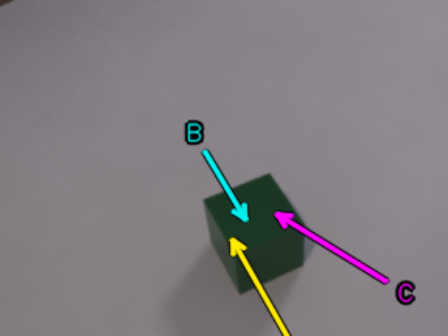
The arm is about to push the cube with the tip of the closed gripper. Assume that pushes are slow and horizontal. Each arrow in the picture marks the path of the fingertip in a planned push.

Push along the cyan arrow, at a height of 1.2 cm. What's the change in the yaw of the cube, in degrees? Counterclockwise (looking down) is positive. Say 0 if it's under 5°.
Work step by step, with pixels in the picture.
The push goes from (205, 152) to (245, 218).
In the picture, it goes mostly down.
The center of mass is at (254, 233).
The push's line passes through the center of mass.
Pushing down, through the center of mass, slides it with almost no turn.
Answer: 0
